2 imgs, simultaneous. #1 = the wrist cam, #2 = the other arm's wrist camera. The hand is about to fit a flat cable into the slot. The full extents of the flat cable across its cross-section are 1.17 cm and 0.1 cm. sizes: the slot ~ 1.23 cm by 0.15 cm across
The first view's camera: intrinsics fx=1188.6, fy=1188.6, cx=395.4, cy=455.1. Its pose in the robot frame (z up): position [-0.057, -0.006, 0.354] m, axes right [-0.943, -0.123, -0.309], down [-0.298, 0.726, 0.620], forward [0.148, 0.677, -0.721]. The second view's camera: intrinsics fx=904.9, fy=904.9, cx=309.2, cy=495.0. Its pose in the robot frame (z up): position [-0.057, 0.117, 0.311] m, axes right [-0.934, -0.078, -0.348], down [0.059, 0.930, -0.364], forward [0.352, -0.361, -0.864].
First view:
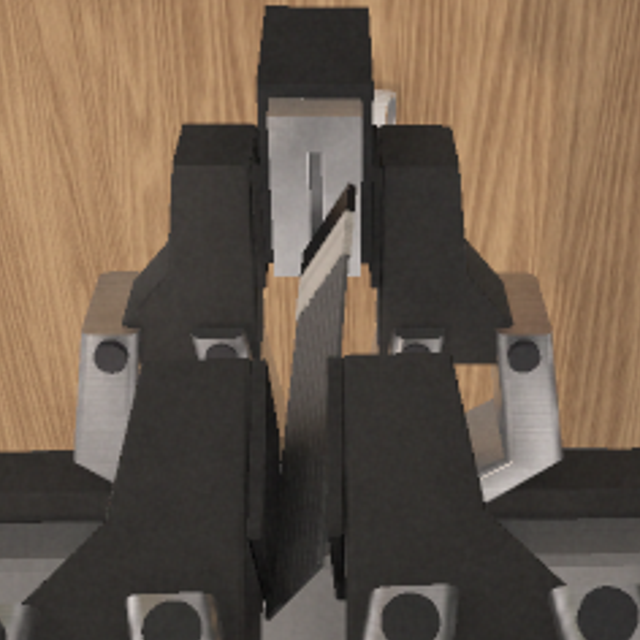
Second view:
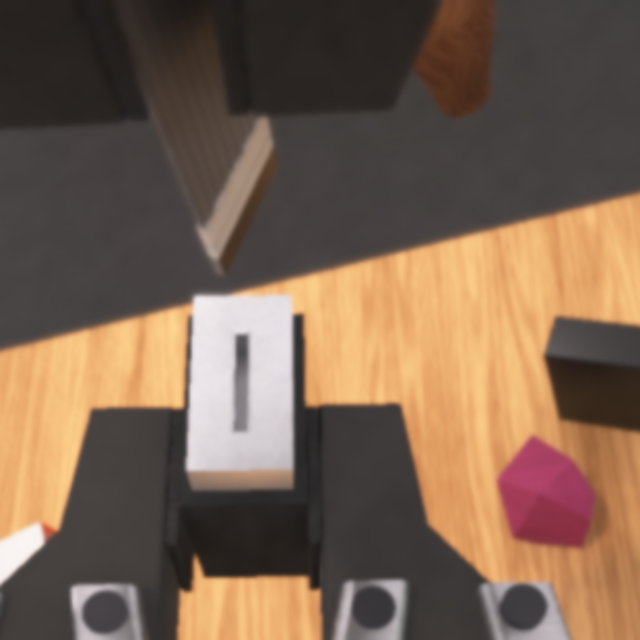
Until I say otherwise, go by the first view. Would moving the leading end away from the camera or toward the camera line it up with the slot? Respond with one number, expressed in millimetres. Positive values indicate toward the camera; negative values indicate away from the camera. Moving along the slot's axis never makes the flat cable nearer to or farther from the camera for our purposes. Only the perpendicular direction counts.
-7
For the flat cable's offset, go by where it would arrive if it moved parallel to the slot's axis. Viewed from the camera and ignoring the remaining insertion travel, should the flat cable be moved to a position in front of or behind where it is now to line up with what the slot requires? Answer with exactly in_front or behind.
behind
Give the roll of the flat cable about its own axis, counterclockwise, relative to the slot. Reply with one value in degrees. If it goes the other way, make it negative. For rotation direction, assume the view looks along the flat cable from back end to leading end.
-25.8
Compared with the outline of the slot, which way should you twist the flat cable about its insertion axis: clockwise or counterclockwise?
Twist it counterclockwise.
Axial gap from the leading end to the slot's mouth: 17 mm
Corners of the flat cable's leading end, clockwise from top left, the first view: (348, 182), (356, 186), (310, 255), (302, 252)
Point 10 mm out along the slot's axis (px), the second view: (234, 326)
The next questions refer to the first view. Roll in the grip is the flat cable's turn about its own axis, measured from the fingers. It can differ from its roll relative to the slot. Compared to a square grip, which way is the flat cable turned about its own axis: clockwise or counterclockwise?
Clockwise
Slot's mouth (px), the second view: (241, 379)
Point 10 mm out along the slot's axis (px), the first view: (315, 243)
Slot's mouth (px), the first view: (316, 200)
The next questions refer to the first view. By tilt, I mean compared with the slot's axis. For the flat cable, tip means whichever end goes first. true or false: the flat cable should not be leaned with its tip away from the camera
false
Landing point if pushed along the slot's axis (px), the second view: (256, 324)
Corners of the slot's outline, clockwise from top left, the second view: (235, 331), (248, 331), (247, 429), (233, 429)
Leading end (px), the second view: (246, 220)
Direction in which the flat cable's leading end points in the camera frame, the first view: [0.04, -0.82, 0.57]
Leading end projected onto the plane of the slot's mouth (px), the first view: (329, 147)
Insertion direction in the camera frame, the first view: [-0.04, -0.65, 0.75]
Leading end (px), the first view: (328, 220)
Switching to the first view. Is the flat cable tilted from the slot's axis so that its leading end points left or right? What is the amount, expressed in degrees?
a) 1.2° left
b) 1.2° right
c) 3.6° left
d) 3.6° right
d
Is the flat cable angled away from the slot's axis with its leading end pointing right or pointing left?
Right
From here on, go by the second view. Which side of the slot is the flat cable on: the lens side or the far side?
the far side
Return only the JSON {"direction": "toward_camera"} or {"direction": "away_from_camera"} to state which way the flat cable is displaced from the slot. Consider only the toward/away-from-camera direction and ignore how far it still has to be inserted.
{"direction": "away_from_camera"}
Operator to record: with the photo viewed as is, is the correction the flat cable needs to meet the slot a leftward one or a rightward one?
Leftward
